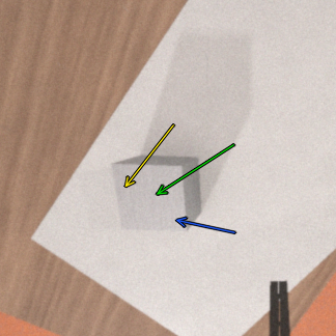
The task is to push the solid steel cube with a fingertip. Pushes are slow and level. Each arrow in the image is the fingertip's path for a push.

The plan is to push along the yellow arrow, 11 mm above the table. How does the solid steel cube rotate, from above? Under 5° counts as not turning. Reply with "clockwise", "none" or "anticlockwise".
anticlockwise
